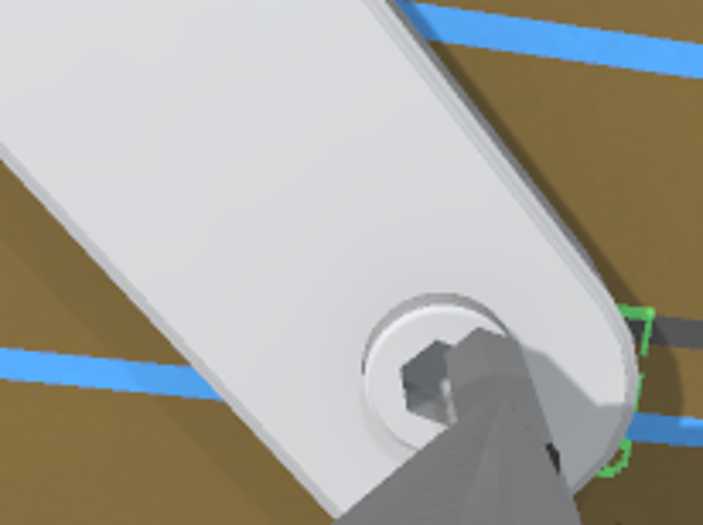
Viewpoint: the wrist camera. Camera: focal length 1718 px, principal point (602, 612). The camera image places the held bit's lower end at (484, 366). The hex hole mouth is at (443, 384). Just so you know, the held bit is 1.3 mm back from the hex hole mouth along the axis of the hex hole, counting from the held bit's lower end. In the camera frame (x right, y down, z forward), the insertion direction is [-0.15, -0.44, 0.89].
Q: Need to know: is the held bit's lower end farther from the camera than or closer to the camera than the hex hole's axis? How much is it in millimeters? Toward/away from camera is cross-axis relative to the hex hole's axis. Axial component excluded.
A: 0.9 mm closer
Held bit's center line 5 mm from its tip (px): (492, 394)
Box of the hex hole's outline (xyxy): [400, 341, 486, 425]
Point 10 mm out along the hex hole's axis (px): (455, 443)
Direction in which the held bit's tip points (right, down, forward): [-0.15, -0.44, 0.89]
